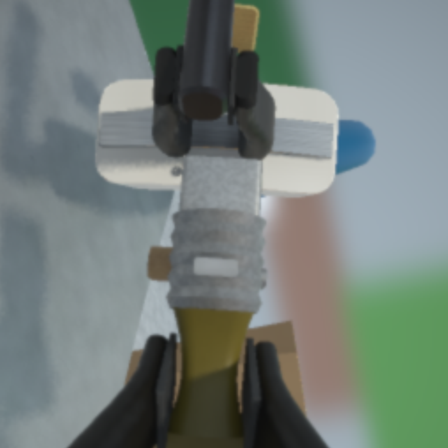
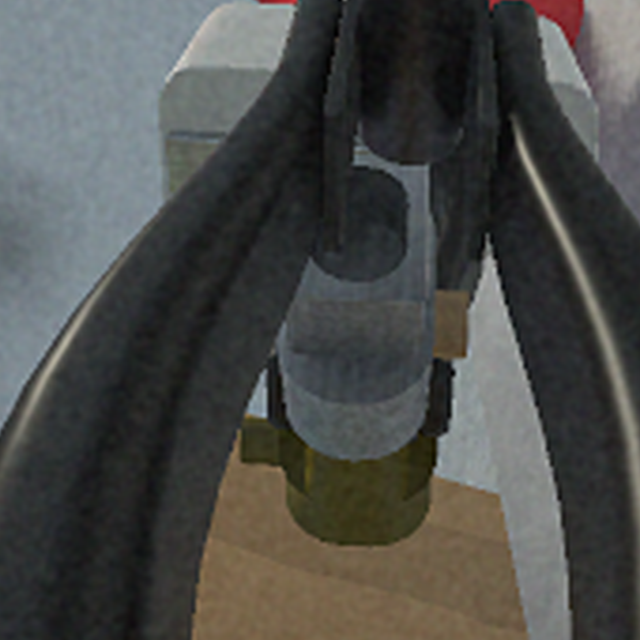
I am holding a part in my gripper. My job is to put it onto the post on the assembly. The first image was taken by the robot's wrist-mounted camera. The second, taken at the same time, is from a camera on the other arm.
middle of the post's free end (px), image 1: [202, 107]
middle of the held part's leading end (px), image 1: [222, 173]
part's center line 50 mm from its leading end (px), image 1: [210, 361]
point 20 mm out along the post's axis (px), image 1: [196, 176]
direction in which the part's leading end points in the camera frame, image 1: [0.06, -1.00, -0.02]
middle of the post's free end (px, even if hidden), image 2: [411, 114]
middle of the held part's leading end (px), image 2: [359, 221]
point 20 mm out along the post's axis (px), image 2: [405, 208]
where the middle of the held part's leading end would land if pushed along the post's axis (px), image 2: [359, 139]
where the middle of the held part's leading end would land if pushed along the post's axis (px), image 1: [226, 116]

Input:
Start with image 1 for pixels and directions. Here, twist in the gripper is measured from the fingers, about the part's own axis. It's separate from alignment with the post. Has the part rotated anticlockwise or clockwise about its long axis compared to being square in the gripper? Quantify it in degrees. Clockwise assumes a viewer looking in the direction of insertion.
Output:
0°

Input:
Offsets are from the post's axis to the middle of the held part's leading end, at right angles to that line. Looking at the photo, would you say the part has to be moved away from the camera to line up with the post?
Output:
No

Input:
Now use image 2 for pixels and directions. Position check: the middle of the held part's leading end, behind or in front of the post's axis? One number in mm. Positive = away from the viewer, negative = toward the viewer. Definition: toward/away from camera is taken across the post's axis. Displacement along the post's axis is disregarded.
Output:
-4.7

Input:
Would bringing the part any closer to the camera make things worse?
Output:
Yes
